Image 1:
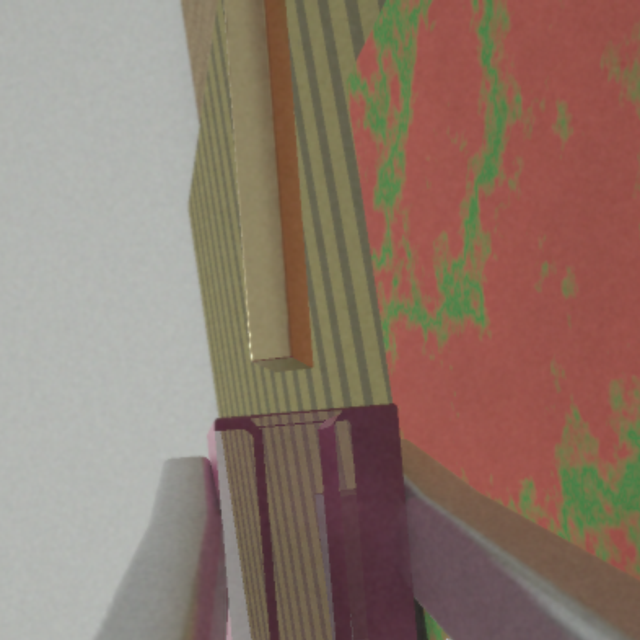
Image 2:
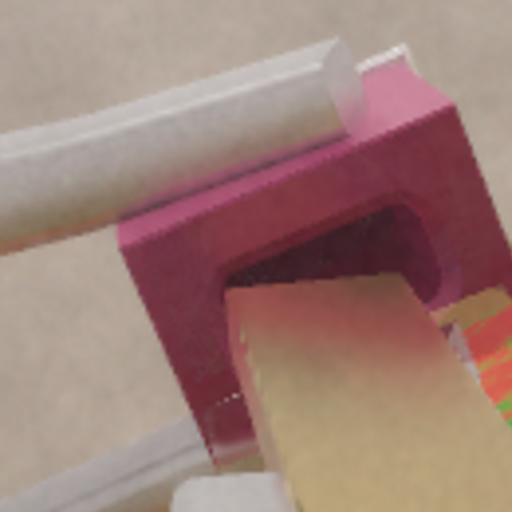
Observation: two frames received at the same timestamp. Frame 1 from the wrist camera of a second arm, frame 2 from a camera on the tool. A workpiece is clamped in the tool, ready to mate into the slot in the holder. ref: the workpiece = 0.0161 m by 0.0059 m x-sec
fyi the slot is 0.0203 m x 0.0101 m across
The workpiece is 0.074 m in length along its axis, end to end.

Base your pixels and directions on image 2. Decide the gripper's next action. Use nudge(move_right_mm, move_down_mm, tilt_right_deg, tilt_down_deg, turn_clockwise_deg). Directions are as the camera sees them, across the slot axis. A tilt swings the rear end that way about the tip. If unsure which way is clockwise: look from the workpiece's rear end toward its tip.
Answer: nudge(2.5, -0.4, 0, 0, -18)
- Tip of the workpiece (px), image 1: (283, 365)
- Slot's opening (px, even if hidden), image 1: (290, 419)
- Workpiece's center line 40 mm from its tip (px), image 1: (262, 85)
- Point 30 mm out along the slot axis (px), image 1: (273, 213)
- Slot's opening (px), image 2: (333, 291)
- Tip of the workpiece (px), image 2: (315, 312)
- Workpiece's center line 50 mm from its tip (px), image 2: (392, 467)
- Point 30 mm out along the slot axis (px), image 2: (374, 364)
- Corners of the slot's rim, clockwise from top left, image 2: (212, 285), (414, 198), (453, 296), (254, 381)
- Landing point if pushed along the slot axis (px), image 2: (307, 295)
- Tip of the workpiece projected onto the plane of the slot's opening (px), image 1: (288, 418)
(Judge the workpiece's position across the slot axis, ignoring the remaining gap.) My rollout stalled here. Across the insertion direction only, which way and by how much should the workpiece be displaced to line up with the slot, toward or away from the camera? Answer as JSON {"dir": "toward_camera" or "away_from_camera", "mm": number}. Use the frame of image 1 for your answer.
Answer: {"dir": "away_from_camera", "mm": 2.5}
